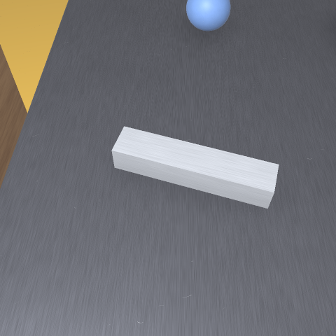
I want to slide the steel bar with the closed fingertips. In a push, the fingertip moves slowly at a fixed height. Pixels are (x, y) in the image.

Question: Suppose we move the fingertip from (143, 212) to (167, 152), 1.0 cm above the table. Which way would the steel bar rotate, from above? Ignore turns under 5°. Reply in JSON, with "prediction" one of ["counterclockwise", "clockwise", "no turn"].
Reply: {"prediction": "clockwise"}
